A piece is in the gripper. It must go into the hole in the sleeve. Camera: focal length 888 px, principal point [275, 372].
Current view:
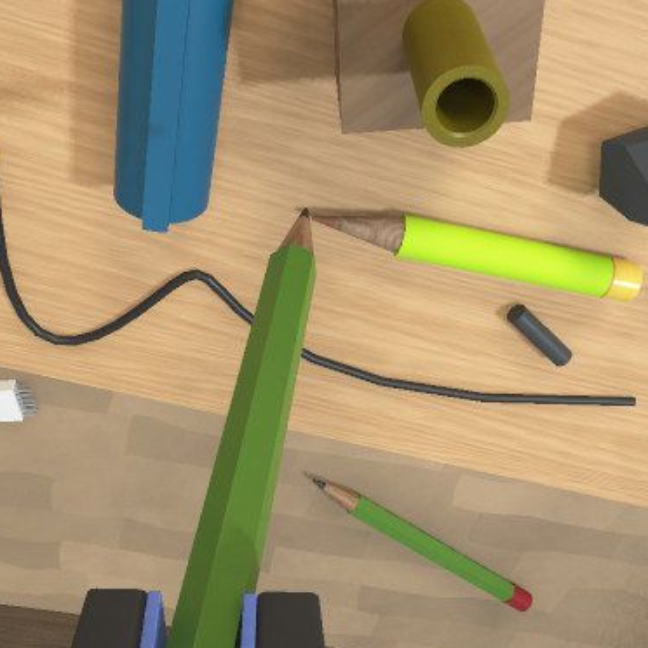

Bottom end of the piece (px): [306, 209]
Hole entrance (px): [465, 107]
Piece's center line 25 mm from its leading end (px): [291, 272]
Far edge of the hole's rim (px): [468, 134]
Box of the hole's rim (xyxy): [436, 79, 495, 134]
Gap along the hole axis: 1.3 mm
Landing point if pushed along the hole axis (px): [306, 206]
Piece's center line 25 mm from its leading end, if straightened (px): [308, 272]
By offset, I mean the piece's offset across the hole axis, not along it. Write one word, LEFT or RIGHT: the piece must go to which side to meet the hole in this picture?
RIGHT
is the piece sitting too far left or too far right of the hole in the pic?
too far left
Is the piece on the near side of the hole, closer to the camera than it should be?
No
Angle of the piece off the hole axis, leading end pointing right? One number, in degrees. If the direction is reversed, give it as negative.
8
